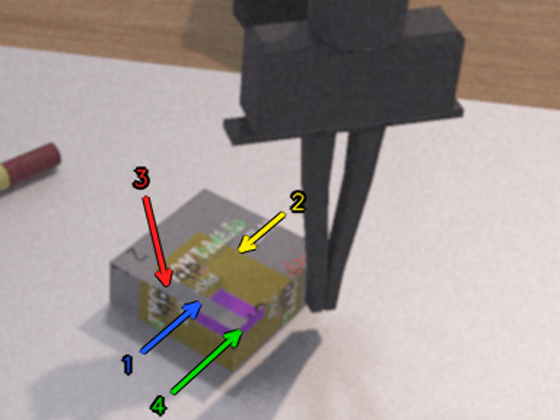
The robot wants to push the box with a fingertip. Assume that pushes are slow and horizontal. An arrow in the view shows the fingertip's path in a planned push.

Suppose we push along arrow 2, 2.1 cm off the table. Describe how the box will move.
It slides along with almost no turn.
